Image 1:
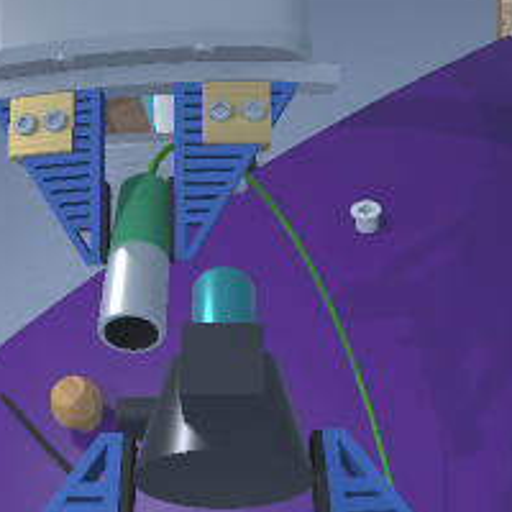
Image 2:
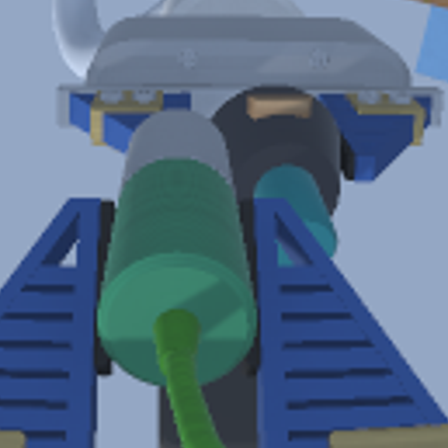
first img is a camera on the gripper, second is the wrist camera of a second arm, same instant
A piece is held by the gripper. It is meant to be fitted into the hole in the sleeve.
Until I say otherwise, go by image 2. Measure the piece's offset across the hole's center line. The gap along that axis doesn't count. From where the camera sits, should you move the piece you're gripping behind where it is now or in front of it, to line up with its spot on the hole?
In front
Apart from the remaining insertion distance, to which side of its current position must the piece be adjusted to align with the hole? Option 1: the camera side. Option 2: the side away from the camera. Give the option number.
1
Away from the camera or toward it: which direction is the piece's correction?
Toward the camera.
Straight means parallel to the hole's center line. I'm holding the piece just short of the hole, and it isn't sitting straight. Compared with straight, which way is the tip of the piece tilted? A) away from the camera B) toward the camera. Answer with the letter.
A
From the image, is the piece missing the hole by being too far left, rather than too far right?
No
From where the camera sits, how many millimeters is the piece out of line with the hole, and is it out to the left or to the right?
16.8 mm, to the right
